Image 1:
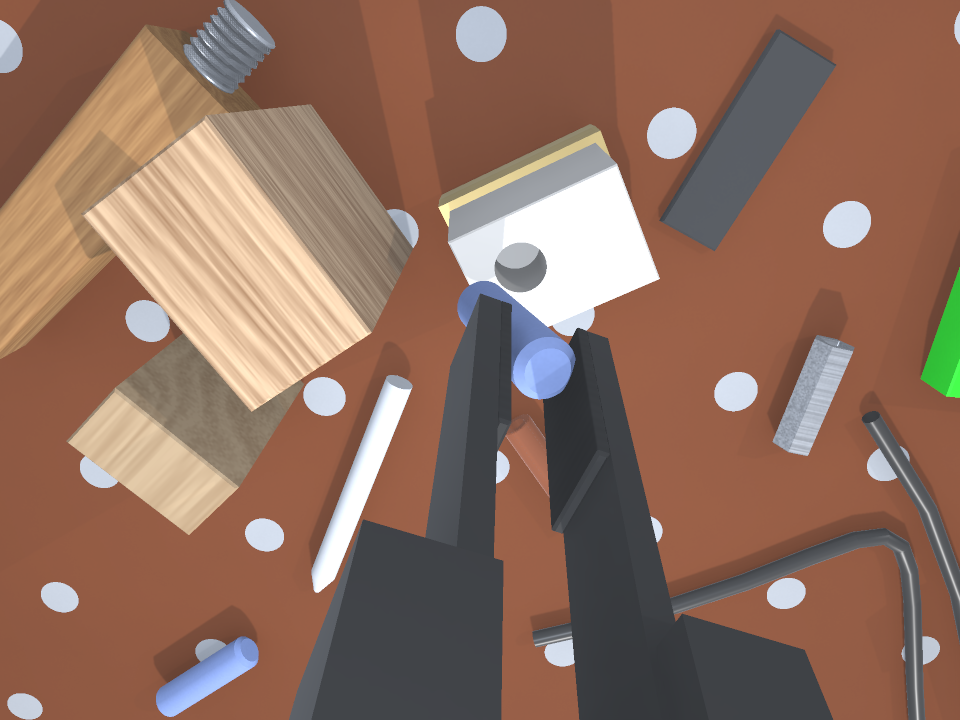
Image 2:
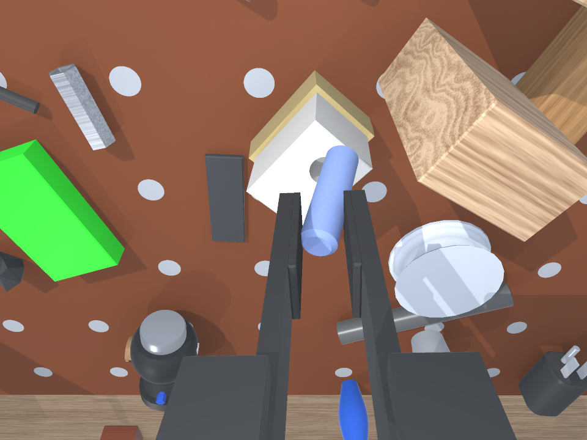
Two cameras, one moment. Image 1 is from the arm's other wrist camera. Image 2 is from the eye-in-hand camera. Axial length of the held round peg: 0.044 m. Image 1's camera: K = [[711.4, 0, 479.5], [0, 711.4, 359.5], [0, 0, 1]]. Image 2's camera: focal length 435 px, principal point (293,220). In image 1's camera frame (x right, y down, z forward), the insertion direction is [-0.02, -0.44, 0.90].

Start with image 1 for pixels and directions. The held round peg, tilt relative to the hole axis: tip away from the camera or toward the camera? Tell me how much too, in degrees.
away, 3 degrees

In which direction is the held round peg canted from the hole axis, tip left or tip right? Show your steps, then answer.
Tip at (480,304)
30 mm back along its center line: (522,345)
If it were straight, that would be at (484,360)
The difference has a component of 39.8 px right
At about 5.13 px/mm, that's 39.8 / 5.13 = 7.8 mm
Its rear end leans asin(7.8 / 30) = 15° that way, so its tip points left
Answer: left

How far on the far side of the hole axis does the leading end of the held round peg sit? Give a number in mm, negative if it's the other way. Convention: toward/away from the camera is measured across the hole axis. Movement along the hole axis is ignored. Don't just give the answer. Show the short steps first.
Image 1: tip at (480,304), hole at (520,267)
Image 2: tip at (343,156), hole at (325,171)
Let g be the gap along the axis, d the offset away from image 1's camera, and s the offset to the right in image 1
s ≈ -10.5 mm
In image 1 it looks 6.0 mm out along the axis: 0.33 g + 0.94 d + 0.09 s = 6.0
In image 2 it looks -5.4 mm out along the axis: 0.5 g - 0.75 d + 0.44 s = -5.4
Solving: g = 6.2 mm, d = 5.2 mm
Answer: 5.2
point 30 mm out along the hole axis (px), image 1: (531,316)
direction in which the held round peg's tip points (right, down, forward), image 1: [-0.27, -0.34, 0.90]
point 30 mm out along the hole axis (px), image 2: (325,215)
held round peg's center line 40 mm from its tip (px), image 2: (319,236)
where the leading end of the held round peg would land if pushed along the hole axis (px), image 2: (342,148)
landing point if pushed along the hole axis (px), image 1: (480,294)

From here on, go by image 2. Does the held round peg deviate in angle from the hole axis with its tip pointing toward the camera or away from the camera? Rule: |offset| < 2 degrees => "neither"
toward

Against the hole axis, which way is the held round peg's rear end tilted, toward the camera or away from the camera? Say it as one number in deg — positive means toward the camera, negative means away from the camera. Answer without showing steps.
-10

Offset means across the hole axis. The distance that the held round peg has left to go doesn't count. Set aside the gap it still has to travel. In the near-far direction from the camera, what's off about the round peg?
It's too near the camera.

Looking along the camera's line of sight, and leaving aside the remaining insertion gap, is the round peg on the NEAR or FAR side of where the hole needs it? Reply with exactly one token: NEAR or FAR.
NEAR
